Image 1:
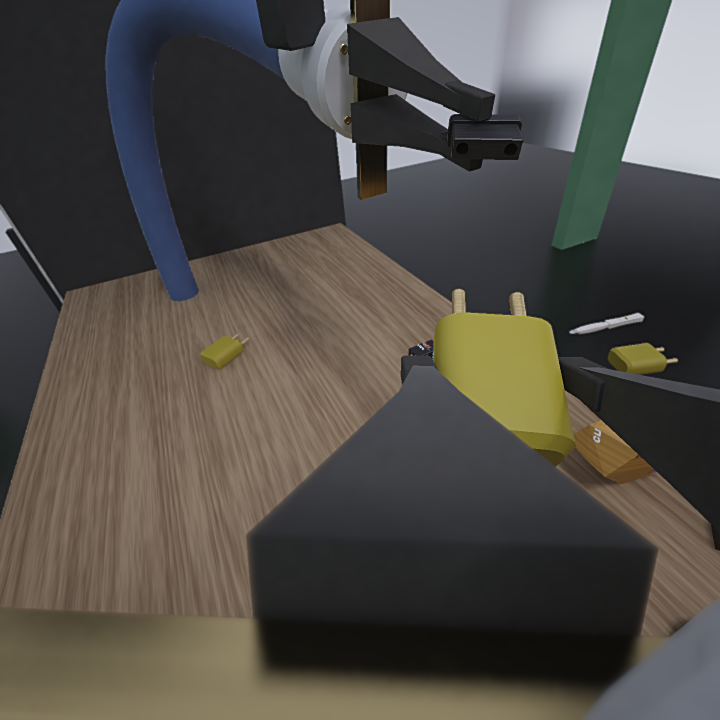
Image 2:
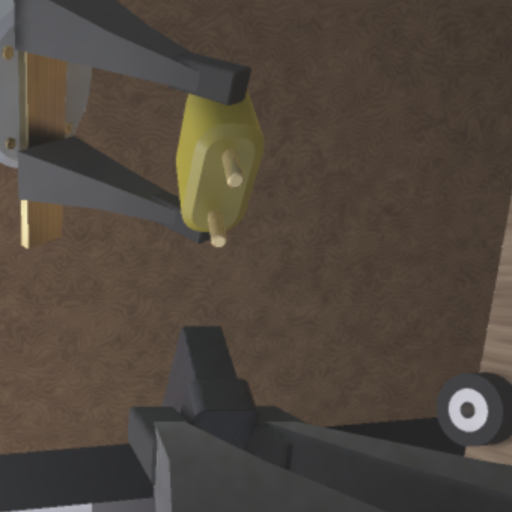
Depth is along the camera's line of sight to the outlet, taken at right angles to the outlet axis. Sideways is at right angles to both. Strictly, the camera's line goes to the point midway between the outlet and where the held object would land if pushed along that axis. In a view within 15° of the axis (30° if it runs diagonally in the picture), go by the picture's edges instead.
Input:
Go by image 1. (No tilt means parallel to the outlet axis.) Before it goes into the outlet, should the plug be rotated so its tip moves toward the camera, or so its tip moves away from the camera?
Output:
It should be rotated so its tip moves away from the camera.
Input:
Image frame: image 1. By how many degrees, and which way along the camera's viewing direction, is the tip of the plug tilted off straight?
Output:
6° toward the camera
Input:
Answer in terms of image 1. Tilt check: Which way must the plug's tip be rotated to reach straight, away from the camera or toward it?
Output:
The tip must be rotated 6° away from the camera.
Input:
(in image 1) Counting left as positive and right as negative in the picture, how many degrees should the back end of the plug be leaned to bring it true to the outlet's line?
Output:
-2°
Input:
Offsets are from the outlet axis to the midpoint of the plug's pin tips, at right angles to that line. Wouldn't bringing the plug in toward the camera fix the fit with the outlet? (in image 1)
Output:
Yes
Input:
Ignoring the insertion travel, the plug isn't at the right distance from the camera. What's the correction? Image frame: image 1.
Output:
Bring it closer to the camera.
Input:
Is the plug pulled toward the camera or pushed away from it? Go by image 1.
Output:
pushed
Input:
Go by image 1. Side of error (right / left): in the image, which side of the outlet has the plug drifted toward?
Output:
Left
